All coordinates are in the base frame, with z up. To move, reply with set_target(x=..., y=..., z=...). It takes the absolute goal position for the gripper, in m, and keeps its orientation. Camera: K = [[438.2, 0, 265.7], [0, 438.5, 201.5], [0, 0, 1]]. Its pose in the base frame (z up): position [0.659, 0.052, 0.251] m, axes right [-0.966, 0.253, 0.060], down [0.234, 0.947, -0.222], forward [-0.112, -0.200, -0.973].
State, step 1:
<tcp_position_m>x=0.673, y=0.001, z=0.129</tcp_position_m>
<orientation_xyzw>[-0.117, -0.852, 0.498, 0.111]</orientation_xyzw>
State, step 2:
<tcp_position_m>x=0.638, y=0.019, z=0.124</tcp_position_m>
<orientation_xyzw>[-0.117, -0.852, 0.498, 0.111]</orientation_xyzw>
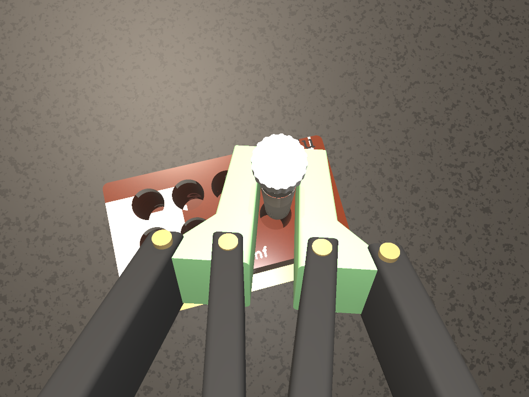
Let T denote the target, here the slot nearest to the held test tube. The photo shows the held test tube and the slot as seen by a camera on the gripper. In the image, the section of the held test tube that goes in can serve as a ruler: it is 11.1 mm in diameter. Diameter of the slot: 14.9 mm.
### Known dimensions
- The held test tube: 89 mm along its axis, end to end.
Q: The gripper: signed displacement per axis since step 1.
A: x=-0.035, y=0.018, z=-0.005
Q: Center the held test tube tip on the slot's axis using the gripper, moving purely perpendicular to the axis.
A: set_target(x=0.638, y=0.020, z=0.124)
